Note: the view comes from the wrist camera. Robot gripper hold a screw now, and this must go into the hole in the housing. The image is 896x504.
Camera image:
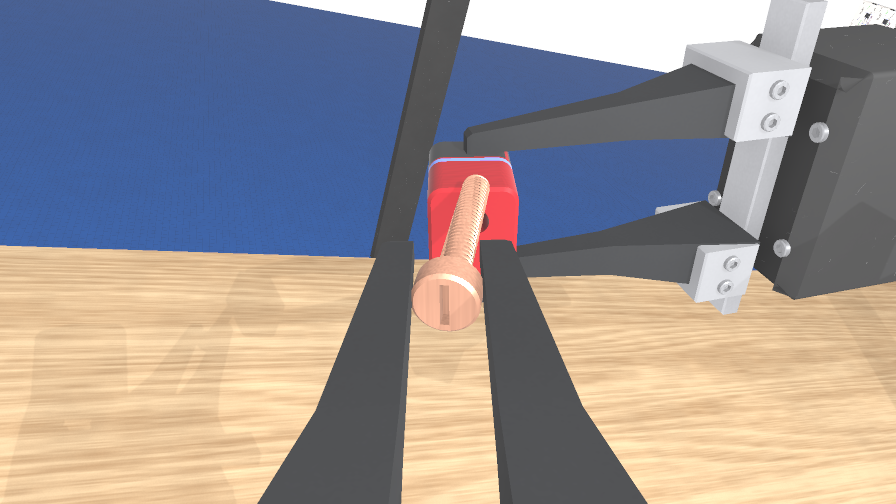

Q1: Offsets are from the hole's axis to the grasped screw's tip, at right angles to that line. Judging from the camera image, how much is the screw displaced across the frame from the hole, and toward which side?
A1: 1 mm toward the right
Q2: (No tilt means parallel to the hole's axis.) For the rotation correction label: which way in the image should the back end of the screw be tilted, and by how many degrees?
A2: Right, 9.5°
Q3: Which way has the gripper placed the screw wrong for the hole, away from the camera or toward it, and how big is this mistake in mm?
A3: Toward the camera, 9 mm.
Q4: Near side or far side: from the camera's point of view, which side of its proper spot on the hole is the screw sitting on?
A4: Near side
